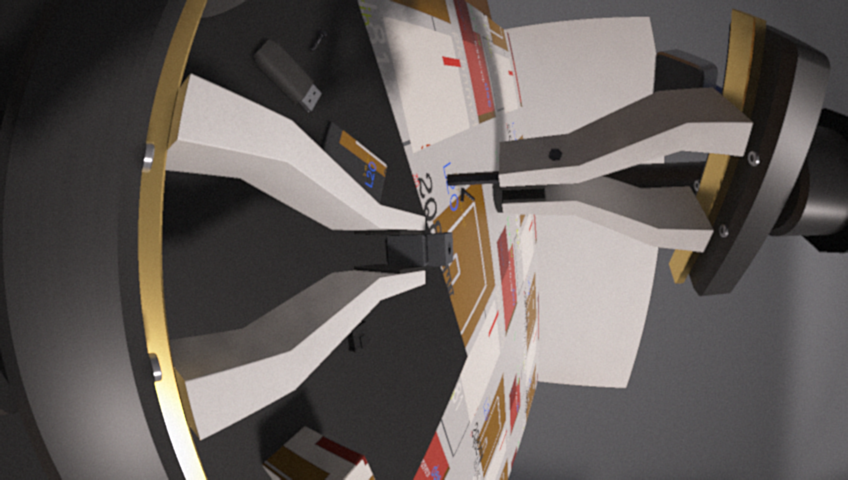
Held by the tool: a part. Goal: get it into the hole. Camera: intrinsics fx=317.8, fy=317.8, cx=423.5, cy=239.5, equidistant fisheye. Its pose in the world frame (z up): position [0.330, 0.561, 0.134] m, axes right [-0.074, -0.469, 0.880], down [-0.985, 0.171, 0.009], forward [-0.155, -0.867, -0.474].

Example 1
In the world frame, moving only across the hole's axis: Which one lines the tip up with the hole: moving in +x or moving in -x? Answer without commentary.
-x
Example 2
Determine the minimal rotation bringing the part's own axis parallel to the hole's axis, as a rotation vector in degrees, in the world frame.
[-2, 0, 0]
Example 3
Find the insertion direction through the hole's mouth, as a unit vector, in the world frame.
[0.00, 0.18, -0.98]
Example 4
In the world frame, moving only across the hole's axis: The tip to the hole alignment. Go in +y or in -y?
+y
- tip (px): x=447, y=180
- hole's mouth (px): x=449, y=248
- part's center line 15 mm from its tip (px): x=487, y=177
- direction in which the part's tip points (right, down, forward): [-0.96, 0.02, 0.27]
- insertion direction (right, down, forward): [-0.95, 0.02, 0.31]
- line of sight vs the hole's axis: 76.3°
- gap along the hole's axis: 0.02 cm
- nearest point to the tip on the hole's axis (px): x=450, y=248
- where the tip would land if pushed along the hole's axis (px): x=446, y=180
